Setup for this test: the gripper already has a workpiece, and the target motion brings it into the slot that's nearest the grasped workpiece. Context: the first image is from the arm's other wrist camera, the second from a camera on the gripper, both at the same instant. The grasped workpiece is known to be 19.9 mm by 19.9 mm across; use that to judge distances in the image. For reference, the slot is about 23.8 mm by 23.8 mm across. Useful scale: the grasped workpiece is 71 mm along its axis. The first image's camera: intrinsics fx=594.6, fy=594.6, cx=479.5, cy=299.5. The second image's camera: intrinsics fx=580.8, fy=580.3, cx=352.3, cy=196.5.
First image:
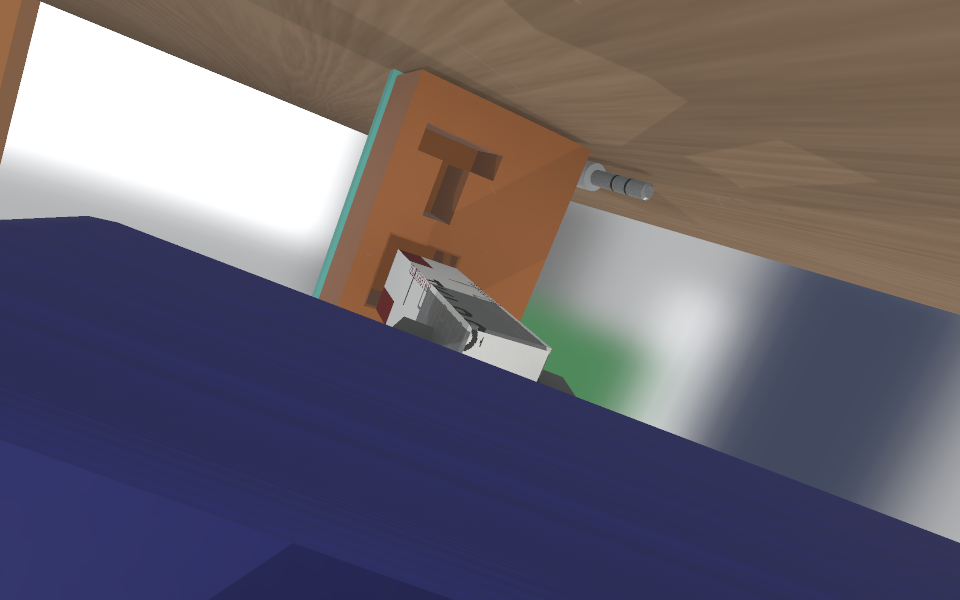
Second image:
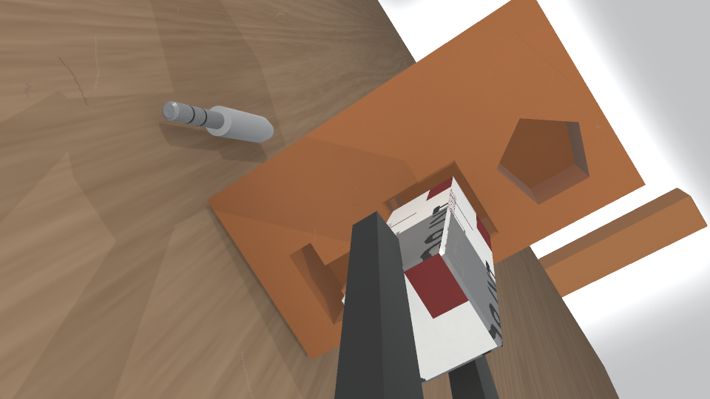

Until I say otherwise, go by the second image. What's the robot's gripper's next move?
It's lined up and straight, so guide it straight in.
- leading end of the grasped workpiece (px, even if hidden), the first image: x=416, y=287
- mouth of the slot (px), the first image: x=413, y=280
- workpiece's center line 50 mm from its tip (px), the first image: x=464, y=345
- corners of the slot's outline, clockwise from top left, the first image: x=391, y=234, x=459, y=257, x=433, y=323, x=366, y=304
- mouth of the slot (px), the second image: x=439, y=217
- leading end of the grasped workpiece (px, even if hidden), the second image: x=441, y=223
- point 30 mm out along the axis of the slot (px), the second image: x=432, y=246
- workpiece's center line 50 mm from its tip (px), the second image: x=428, y=282
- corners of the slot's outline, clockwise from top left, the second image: x=384, y=204, x=453, y=163, x=495, y=232, x=426, y=269
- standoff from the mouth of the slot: 6.6 mm
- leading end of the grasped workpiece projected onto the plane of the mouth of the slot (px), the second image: x=442, y=217
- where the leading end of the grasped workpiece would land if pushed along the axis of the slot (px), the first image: x=411, y=282
